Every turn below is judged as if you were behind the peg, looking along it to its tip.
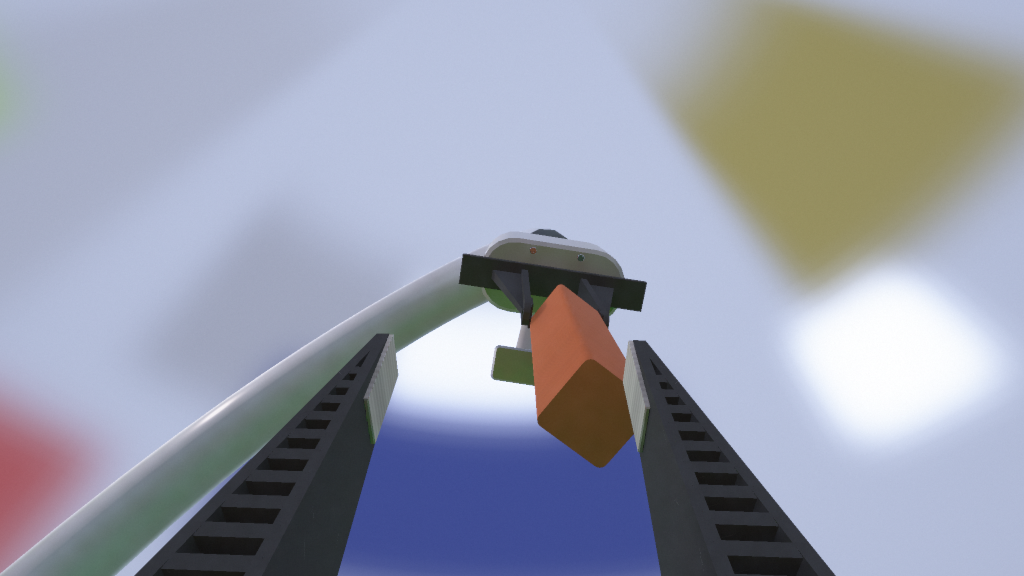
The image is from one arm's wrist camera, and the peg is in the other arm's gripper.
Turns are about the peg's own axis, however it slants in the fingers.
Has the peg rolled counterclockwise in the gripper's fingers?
yes
